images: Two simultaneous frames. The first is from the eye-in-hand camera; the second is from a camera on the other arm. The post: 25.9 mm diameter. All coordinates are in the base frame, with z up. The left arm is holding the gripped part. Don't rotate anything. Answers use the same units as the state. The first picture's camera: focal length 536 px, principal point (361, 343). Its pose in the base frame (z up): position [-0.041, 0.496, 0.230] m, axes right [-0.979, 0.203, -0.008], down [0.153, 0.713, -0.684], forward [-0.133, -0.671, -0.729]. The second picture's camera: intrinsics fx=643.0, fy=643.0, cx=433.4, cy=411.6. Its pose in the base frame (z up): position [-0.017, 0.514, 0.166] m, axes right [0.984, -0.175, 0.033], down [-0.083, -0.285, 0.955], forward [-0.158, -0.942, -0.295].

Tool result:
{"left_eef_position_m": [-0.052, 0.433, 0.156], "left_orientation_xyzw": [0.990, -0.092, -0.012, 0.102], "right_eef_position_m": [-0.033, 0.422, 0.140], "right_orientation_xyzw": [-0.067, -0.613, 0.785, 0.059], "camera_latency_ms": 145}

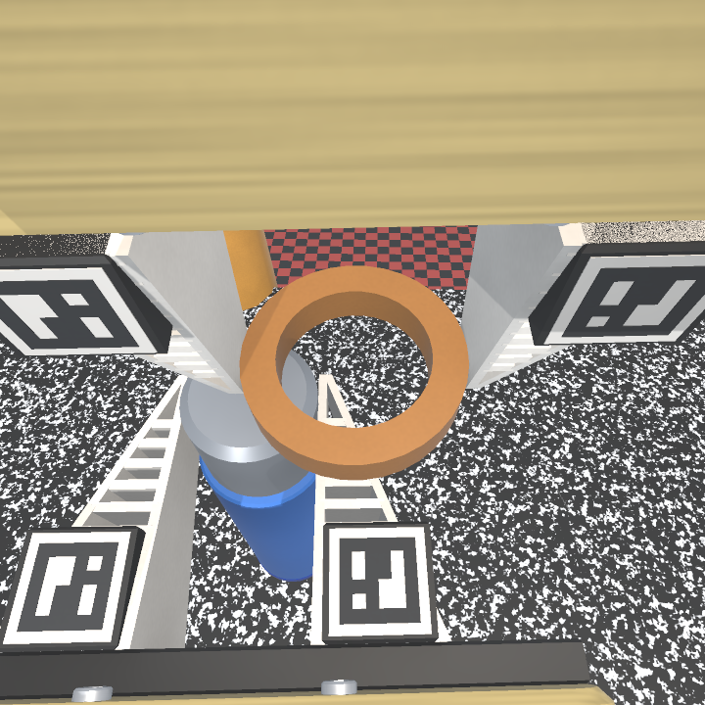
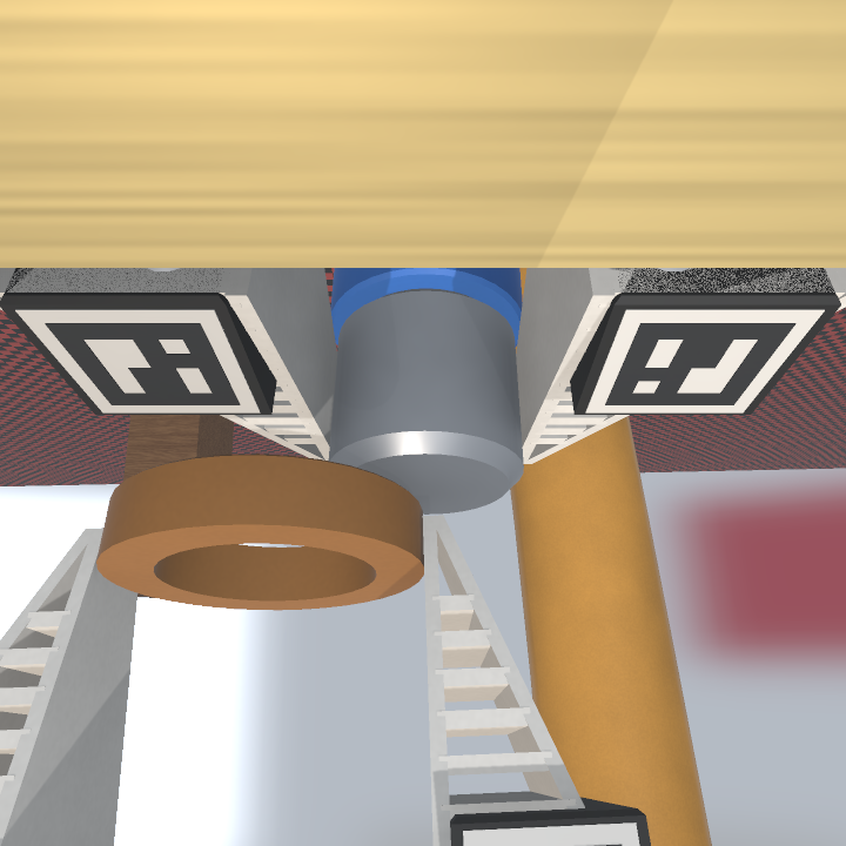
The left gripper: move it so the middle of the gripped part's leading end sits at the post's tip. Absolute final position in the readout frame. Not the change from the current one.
[-0.032, 0.430, 0.153]
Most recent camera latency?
145 ms
